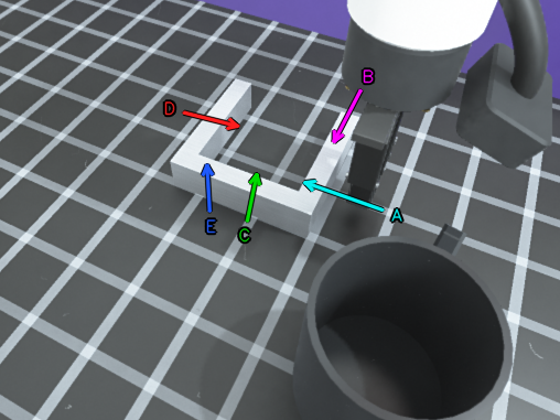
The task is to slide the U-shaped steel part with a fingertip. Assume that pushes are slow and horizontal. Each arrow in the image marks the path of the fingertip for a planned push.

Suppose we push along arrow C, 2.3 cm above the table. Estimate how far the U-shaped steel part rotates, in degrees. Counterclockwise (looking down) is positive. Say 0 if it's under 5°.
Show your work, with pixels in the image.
The push goes from [247, 220] to [256, 174].
In the image, it goes mostly up.
The center of mass is at [261, 161]. Projected to the push's height, it's at [261, 153].
The push's line passes through the center of mass.
Pushing up, through the center of mass, slides it with almost no turn.
Answer: 0
